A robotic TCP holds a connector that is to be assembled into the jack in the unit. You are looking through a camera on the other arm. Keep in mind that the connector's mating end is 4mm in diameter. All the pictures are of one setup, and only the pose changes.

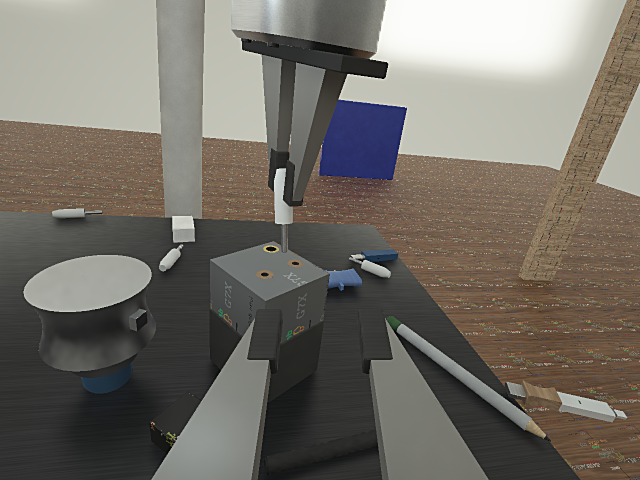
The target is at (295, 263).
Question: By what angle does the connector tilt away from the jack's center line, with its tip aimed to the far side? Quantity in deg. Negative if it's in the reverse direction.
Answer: -10

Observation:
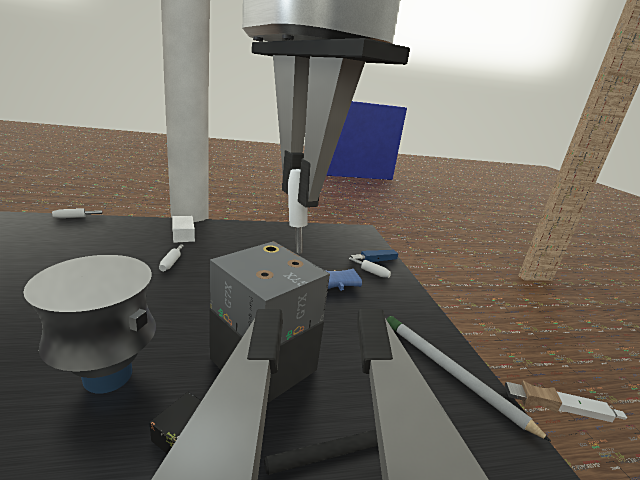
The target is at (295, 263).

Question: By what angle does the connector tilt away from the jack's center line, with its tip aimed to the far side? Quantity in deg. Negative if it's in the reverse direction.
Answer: -3

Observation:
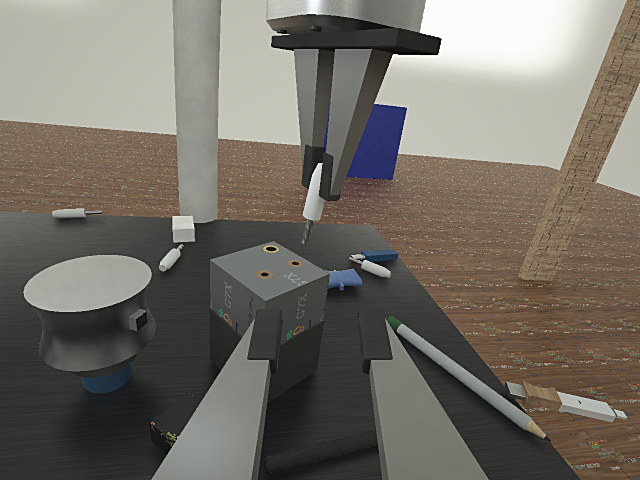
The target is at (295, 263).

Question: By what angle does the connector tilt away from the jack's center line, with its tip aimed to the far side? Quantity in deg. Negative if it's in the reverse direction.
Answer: 1

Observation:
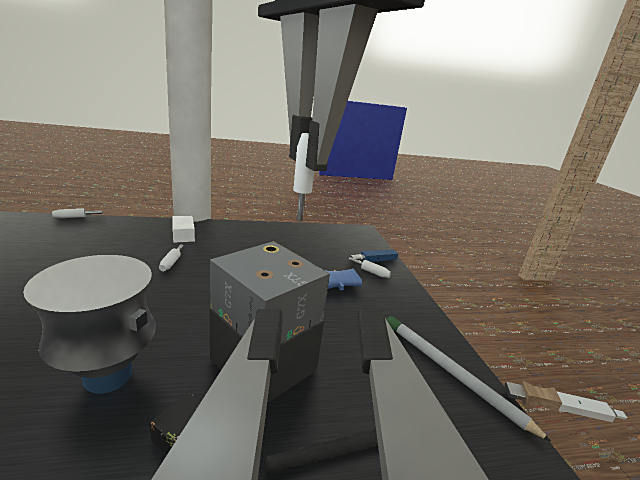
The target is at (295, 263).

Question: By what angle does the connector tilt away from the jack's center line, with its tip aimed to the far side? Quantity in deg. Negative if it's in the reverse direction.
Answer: 0

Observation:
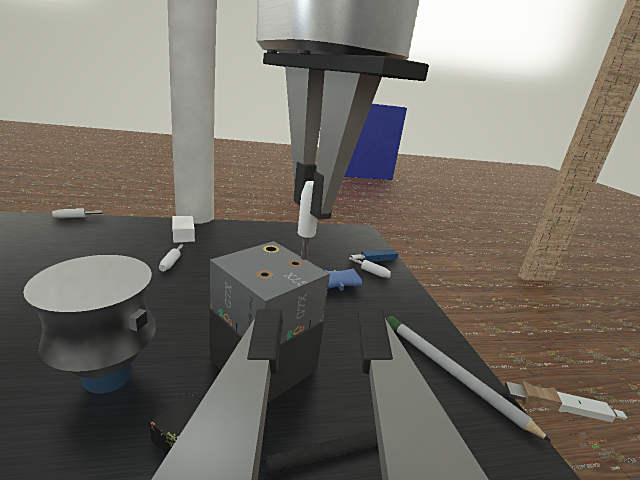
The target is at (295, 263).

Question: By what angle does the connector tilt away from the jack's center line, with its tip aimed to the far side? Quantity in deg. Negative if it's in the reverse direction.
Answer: 6

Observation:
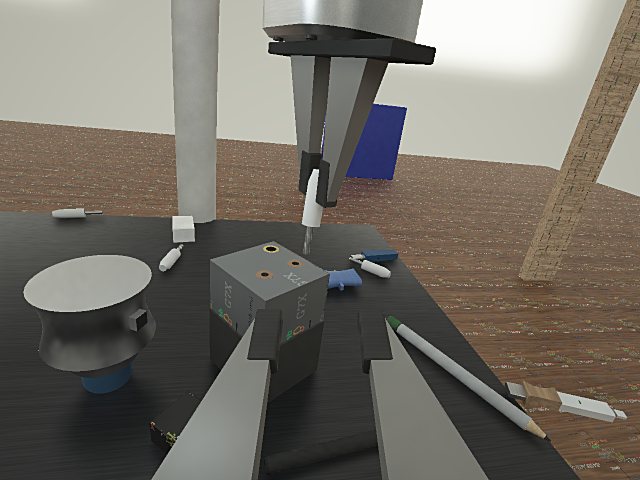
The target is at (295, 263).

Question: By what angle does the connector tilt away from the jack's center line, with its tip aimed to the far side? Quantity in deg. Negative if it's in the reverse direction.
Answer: -9

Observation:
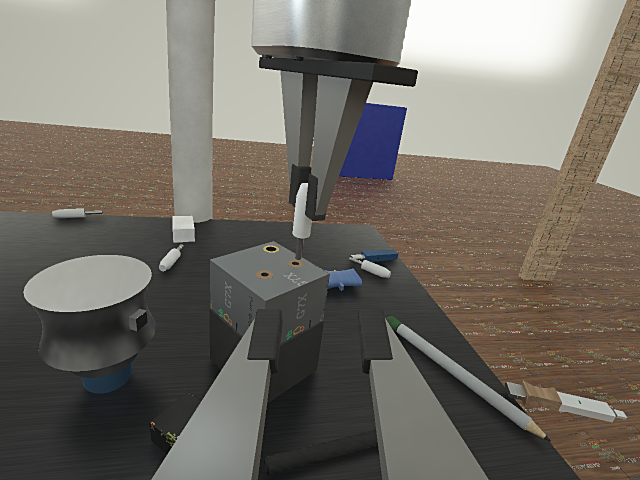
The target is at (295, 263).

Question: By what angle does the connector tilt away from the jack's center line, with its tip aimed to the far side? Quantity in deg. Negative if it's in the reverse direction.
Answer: 7
